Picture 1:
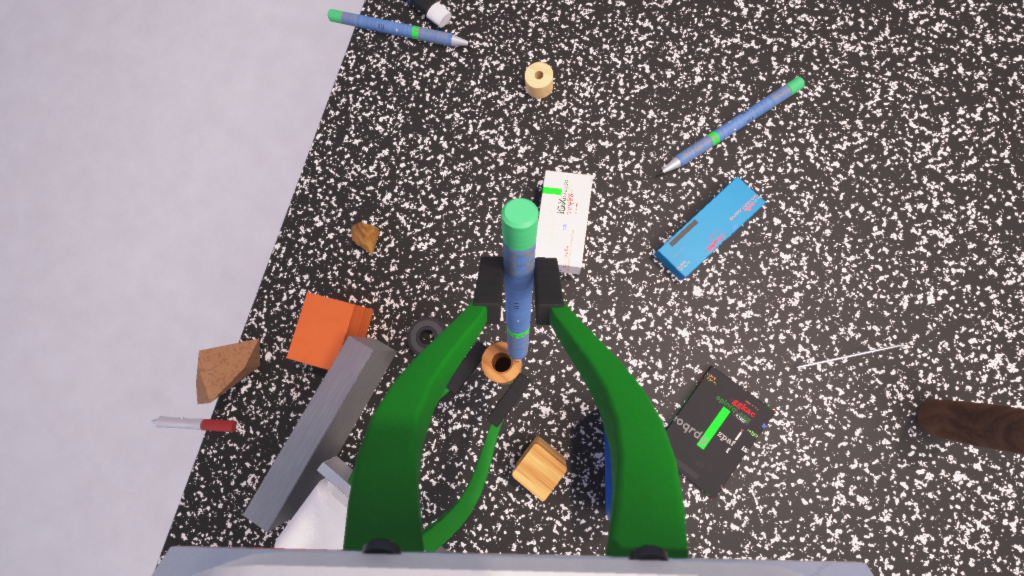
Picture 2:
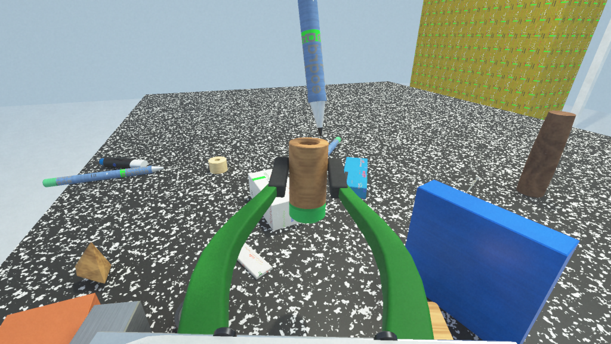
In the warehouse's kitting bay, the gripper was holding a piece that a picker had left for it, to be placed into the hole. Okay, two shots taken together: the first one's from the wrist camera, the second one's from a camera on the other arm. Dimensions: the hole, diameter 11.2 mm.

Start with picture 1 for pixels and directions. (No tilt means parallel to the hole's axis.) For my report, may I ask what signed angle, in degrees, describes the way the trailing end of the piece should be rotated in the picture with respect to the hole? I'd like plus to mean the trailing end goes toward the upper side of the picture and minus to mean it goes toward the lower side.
-13°
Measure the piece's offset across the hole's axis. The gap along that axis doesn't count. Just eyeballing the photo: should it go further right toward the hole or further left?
It should go further left.
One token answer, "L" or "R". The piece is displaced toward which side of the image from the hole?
R
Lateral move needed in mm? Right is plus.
-9.2 mm
